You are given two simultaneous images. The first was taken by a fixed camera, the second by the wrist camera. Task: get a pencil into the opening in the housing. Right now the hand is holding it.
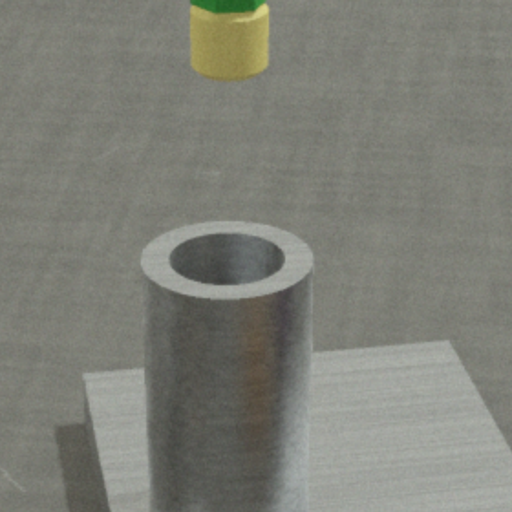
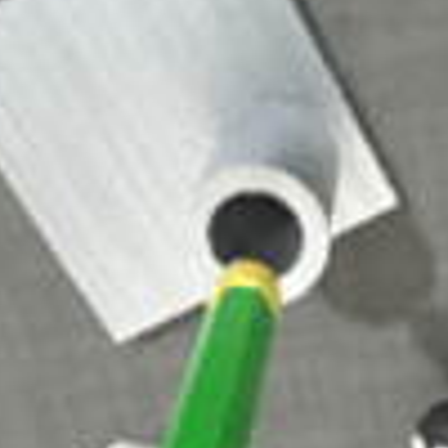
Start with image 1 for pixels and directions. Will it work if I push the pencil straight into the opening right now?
Yes. It's lined up and straight, so slide it straight in.
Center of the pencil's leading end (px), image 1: [229, 70]
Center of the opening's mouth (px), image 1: [226, 258]
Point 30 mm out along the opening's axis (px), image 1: [225, 57]
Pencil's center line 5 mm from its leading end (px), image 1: [229, 34]
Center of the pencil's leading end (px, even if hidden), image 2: [248, 291]
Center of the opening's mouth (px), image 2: [255, 237]
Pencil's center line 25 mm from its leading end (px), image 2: [230, 355]
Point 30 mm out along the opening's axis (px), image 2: [237, 300]
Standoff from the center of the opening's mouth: 28.9 mm
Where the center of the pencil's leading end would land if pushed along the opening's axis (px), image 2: [264, 231]
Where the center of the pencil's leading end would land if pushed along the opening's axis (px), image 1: [230, 264]
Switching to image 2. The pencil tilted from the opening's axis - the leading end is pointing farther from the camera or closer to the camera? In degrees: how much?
0.1° farther
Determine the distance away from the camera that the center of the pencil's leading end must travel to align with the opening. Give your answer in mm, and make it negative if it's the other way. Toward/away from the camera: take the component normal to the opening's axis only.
+1.4
